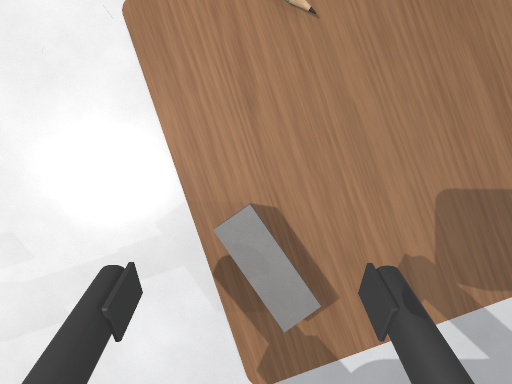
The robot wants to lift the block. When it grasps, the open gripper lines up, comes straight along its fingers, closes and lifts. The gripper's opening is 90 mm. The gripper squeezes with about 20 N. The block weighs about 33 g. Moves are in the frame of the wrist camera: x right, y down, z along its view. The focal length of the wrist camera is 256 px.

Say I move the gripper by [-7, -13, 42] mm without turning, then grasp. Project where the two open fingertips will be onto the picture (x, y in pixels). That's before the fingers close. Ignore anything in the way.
[160, 229] and [318, 230]

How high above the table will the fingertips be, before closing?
13 mm

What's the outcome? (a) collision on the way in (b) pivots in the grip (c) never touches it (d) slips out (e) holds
e

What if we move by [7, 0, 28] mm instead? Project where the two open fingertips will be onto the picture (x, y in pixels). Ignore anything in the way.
[178, 259] and [354, 259]

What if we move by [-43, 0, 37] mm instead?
[90, 254] and [255, 255]

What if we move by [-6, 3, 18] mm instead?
[145, 271] and [334, 272]

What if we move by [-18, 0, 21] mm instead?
[120, 263] and [306, 263]

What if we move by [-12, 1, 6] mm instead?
[117, 274] and [328, 275]
